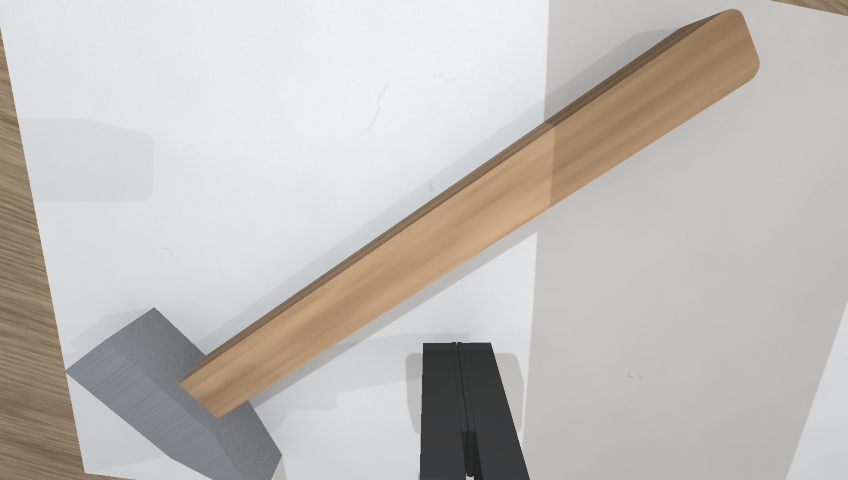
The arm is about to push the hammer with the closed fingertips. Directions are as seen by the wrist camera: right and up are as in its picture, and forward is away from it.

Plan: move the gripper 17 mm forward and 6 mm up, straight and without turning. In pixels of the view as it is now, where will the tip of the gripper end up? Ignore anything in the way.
(453, 334)

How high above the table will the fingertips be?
-10 mm

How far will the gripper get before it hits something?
About 8 mm
